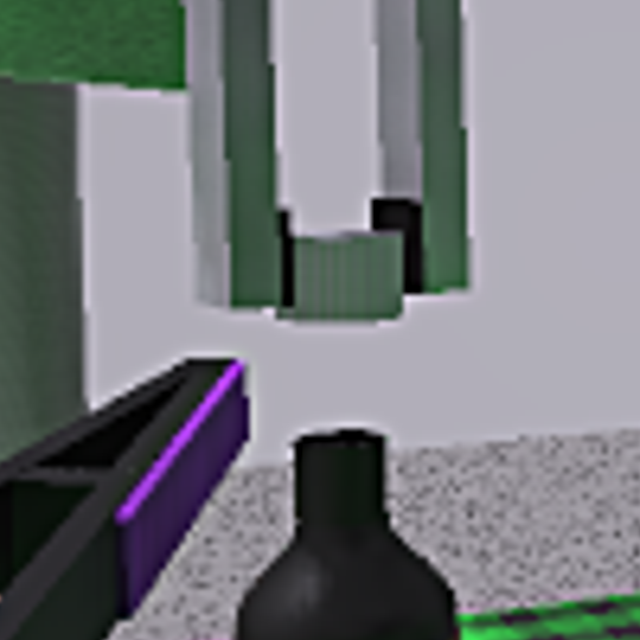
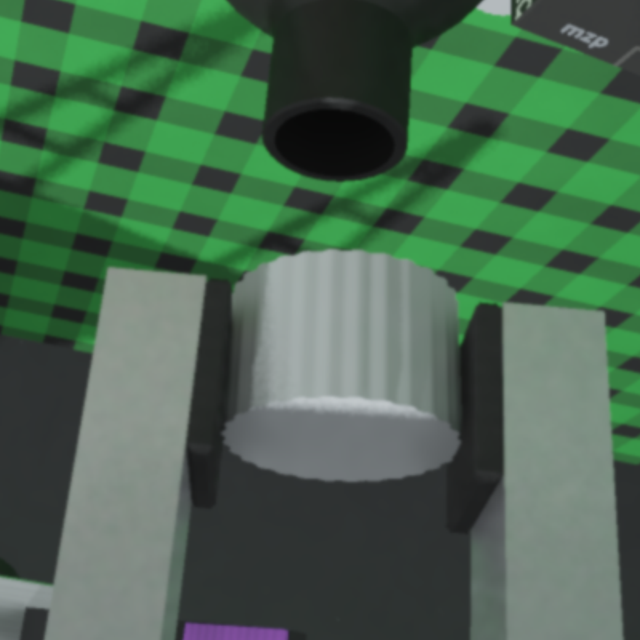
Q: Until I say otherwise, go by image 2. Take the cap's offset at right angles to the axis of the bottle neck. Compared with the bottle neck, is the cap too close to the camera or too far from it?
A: Too close
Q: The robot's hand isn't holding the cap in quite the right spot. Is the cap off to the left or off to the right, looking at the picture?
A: It's off to the right.
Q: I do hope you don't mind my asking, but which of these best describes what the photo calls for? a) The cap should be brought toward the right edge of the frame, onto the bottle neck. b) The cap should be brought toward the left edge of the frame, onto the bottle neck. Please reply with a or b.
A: b
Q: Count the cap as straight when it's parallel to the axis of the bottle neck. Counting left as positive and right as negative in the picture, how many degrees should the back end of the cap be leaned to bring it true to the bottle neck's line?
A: 3°
